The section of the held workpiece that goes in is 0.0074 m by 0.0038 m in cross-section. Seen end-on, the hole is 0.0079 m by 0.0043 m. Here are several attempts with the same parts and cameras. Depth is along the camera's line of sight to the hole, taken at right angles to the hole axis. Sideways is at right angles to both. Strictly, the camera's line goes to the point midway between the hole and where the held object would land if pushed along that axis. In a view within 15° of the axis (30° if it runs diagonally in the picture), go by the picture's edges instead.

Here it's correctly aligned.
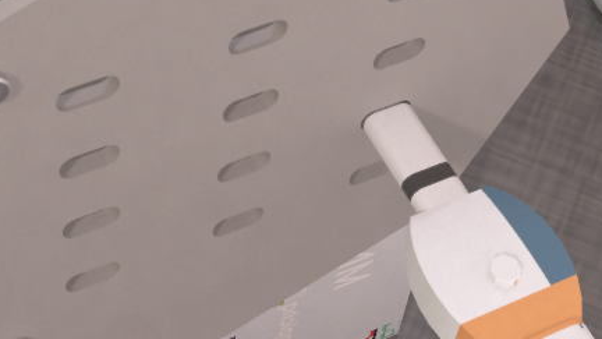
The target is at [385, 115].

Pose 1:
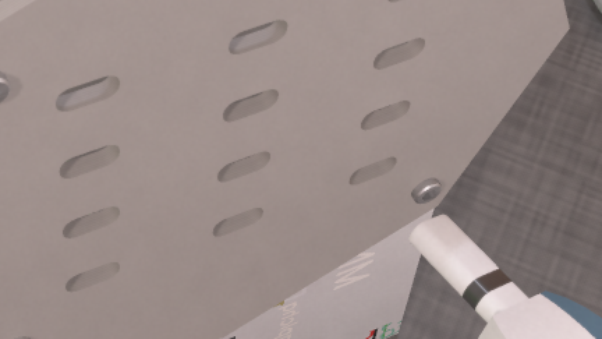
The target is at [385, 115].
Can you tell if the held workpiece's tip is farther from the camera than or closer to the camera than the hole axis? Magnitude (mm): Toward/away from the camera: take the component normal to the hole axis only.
8.5 mm farther

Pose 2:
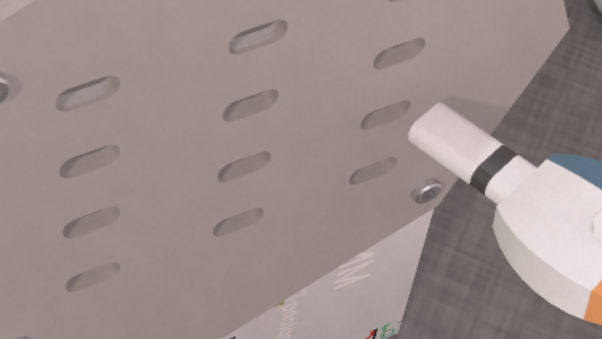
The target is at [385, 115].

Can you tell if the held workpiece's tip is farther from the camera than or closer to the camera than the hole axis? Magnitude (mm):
0.1 mm closer

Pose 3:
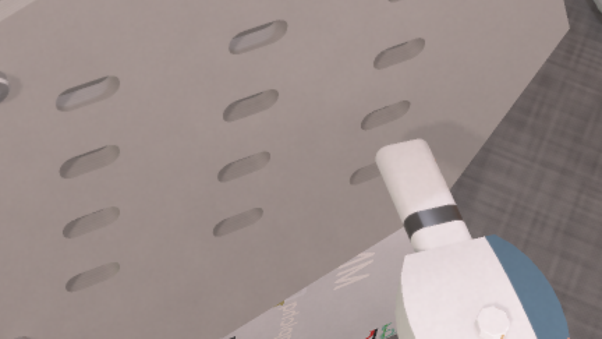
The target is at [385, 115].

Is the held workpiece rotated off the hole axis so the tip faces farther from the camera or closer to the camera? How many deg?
5° farther

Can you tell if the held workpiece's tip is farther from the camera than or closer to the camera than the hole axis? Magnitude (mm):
3.2 mm closer

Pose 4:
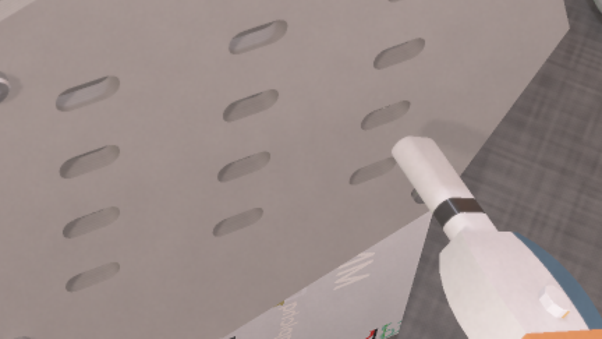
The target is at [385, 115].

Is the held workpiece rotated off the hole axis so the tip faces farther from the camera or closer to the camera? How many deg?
1° farther

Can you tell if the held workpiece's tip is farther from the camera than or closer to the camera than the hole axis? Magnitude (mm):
1.7 mm closer

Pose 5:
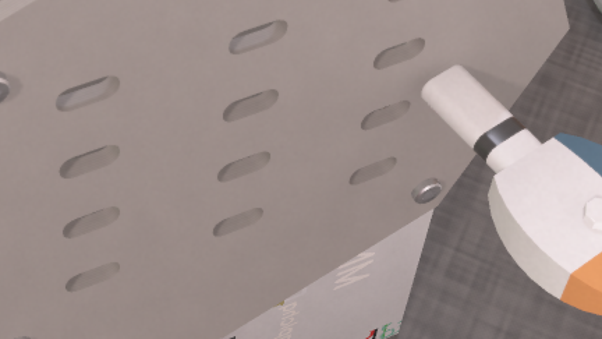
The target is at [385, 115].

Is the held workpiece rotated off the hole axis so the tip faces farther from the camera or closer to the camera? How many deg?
5° closer

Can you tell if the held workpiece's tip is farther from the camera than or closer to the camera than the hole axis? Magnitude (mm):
1.0 mm closer

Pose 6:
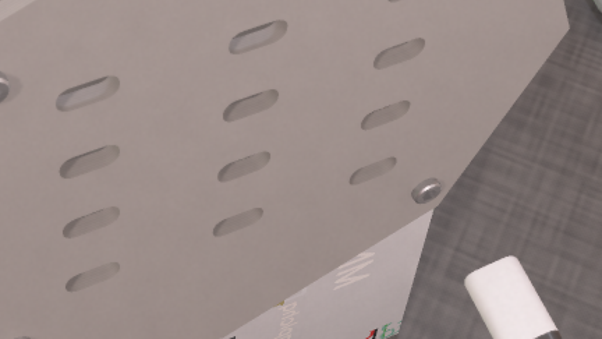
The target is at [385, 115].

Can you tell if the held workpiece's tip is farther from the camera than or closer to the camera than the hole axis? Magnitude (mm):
2.8 mm closer

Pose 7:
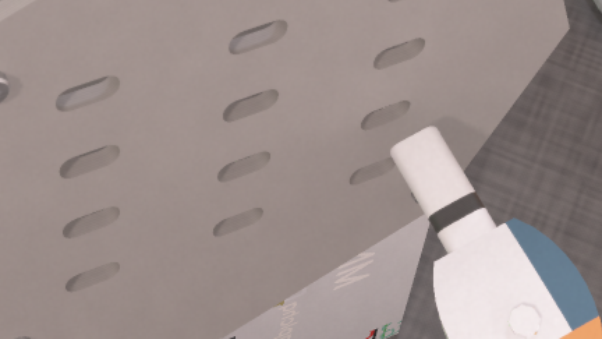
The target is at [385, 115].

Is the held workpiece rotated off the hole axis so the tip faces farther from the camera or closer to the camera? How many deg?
10° closer

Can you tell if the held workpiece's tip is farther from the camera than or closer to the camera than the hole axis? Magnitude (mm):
2.1 mm farther
